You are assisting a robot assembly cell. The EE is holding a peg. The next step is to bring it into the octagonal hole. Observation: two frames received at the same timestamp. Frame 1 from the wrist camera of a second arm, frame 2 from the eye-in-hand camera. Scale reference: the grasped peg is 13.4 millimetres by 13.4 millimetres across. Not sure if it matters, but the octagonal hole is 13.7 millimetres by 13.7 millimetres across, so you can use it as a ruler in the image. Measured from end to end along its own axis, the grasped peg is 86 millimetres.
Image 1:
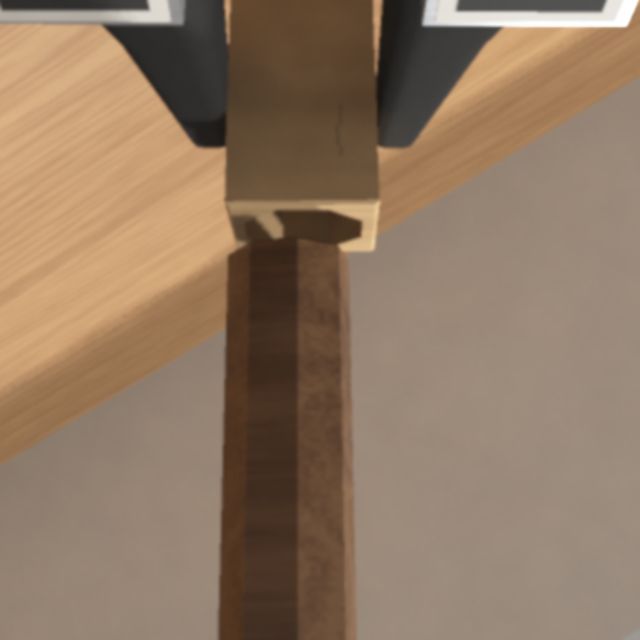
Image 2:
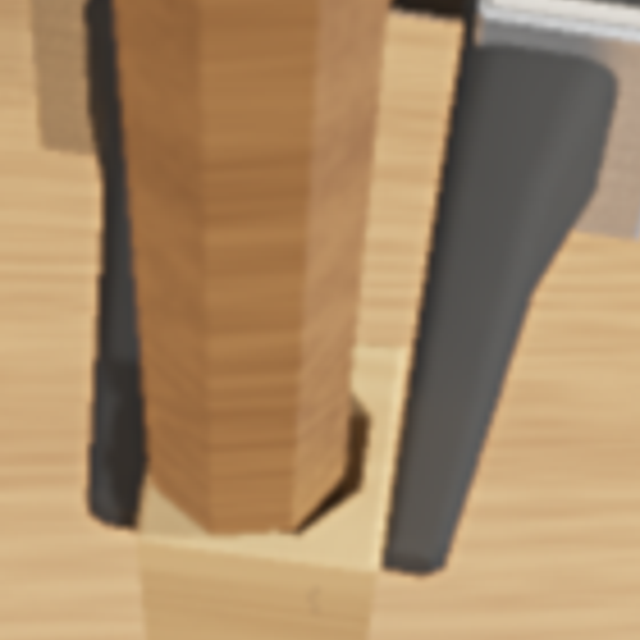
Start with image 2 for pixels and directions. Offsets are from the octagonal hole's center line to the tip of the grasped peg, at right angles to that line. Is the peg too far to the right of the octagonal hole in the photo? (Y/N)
N
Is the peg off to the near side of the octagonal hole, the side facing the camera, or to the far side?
near
